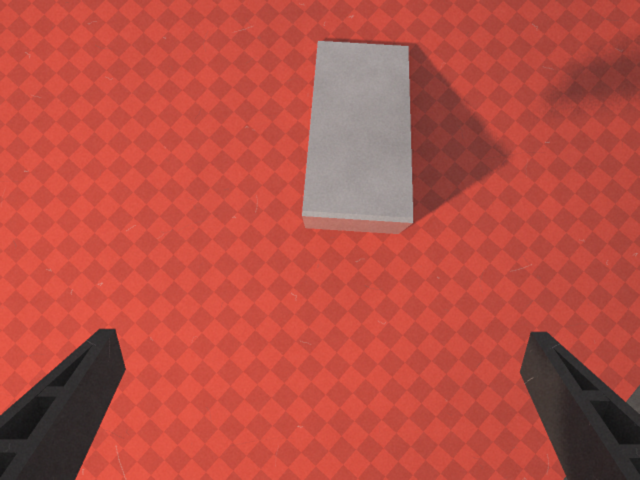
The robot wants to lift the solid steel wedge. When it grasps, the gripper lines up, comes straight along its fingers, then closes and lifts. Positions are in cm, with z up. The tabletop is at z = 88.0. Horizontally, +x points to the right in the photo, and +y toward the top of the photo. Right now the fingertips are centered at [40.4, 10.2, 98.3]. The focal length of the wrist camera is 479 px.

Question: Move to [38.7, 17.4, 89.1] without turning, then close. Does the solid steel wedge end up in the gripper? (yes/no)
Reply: no

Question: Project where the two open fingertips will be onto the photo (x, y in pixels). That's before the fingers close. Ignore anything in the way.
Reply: [178, 154] and [389, 155]

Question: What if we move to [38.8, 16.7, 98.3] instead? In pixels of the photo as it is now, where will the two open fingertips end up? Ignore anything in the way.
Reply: [65, 75] and [444, 76]

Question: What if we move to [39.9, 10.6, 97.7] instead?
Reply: [110, 329] and [490, 331]

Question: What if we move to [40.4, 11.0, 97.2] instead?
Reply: [140, 312] and [504, 314]
